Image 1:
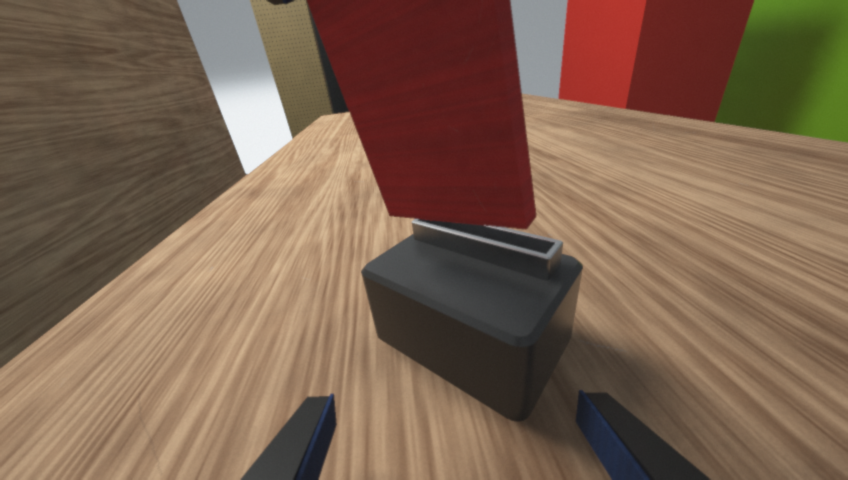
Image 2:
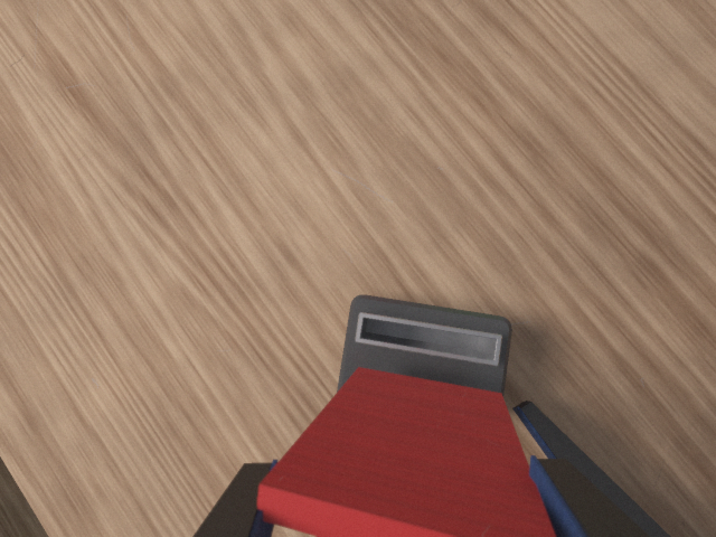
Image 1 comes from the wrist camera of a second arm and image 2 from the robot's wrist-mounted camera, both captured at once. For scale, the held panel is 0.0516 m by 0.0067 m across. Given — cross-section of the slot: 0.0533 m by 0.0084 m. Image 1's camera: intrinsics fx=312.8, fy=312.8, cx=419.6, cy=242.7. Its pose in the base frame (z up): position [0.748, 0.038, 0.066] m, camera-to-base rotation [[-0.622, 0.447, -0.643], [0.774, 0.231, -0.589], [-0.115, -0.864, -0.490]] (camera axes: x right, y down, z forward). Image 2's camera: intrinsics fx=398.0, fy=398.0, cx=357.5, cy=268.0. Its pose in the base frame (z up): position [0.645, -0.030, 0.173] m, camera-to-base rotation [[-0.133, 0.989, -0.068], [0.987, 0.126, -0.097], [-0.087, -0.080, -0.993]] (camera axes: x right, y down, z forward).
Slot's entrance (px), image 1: (478, 229)
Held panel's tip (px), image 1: (452, 216)
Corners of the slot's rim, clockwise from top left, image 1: (417, 220), (429, 212), (555, 241), (545, 253)
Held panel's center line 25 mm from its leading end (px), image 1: (430, 139)
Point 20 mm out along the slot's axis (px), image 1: (477, 177)
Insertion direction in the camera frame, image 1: [0.11, 0.86, 0.49]
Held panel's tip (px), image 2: (426, 388)
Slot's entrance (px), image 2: (427, 338)
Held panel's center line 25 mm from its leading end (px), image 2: (421, 414)
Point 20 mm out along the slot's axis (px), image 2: (432, 344)
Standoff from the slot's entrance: 12.7 mm
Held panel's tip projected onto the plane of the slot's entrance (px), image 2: (423, 381)
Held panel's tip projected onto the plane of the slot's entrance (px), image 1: (454, 250)
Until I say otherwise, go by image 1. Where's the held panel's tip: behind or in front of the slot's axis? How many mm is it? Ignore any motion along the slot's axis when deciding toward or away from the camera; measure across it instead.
14.3 mm in front
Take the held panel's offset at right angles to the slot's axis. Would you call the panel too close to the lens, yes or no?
Yes
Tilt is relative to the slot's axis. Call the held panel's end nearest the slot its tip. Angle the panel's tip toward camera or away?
toward
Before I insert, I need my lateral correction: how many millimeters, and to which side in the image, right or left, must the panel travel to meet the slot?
8.7 mm, right
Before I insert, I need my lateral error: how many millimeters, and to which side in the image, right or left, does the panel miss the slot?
8.7 mm, left
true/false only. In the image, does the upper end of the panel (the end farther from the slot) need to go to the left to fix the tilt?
false
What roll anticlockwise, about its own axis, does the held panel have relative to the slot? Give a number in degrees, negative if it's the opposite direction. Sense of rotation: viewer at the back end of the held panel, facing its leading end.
1
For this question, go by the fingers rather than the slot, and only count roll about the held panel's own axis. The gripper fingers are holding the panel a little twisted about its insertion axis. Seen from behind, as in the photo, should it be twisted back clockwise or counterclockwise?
Counterclockwise
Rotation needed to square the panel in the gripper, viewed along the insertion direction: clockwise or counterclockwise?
Counterclockwise
